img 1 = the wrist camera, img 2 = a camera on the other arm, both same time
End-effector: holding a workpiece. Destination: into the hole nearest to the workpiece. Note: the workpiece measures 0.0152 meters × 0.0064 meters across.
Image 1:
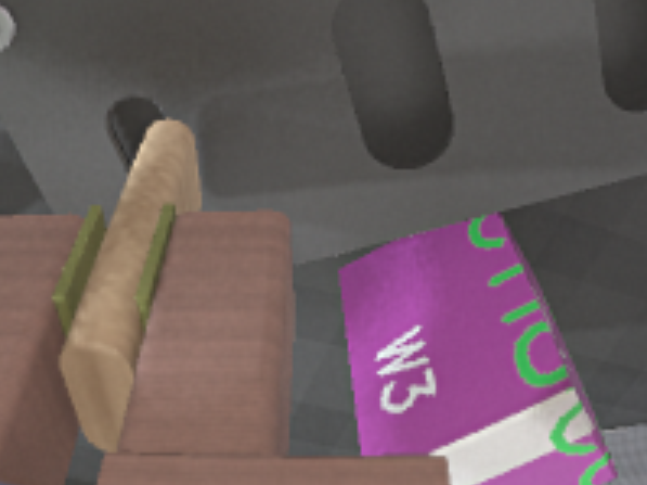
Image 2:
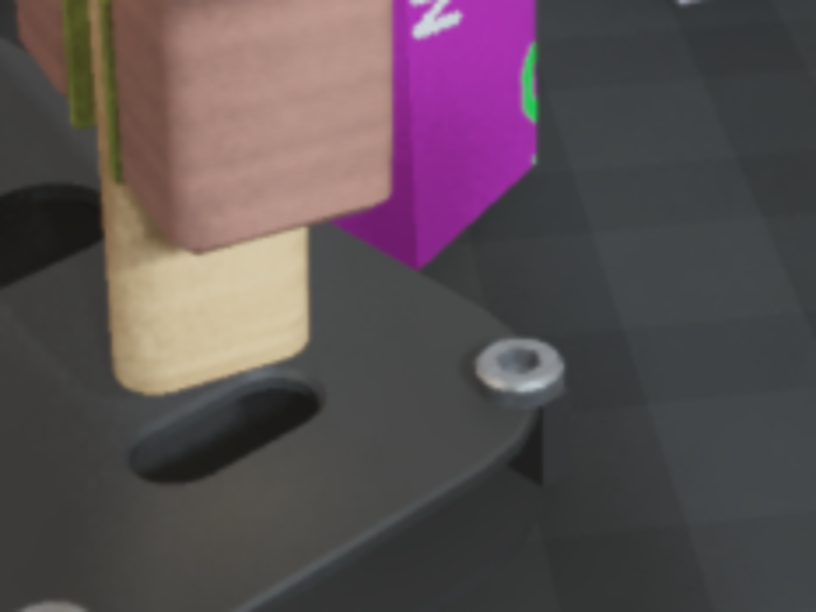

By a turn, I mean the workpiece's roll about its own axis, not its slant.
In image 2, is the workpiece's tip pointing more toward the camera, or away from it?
Away
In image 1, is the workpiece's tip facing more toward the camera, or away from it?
Away
